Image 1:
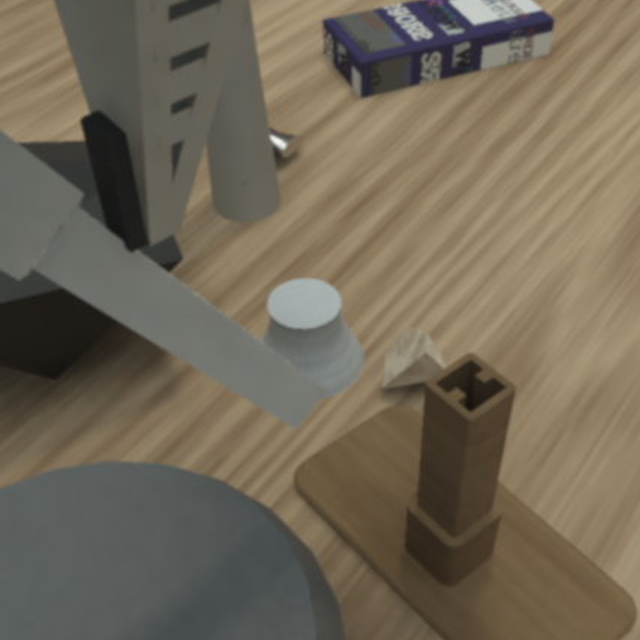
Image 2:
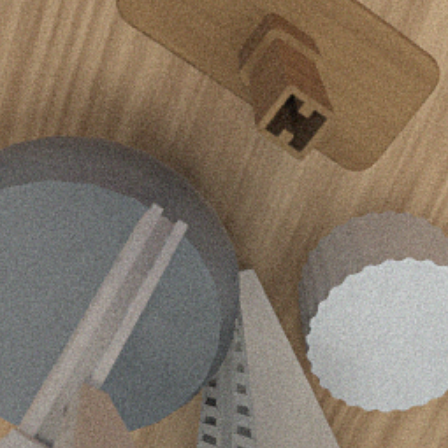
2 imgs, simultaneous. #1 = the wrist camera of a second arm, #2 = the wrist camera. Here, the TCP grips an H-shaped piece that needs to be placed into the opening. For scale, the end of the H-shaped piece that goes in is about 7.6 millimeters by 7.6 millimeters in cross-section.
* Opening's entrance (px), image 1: [470, 385]
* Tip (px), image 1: [295, 397]
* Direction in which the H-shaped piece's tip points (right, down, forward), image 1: [0.41, 0.29, 0.87]
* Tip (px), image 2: [163, 223]
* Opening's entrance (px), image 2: [296, 123]
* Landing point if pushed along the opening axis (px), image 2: [165, 204]
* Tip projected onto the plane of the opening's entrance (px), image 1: [299, 431]
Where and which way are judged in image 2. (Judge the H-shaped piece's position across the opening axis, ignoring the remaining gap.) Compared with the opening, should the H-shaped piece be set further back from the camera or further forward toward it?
Further forward
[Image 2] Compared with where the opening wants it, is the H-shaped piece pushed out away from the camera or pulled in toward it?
Pushed out
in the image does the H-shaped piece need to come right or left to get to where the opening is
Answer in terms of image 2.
right
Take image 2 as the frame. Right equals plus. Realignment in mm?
26 mm
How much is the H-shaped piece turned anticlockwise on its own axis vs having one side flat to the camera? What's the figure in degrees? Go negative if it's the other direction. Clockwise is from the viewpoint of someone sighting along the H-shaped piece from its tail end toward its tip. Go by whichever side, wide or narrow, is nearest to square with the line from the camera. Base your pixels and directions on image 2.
-8
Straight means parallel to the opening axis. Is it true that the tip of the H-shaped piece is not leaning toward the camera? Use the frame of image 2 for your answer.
No
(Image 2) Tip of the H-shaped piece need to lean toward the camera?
No
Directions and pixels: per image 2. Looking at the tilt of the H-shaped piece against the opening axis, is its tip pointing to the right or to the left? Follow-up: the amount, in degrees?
Right, 22 deg
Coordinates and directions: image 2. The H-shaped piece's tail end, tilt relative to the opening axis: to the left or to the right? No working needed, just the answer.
Left
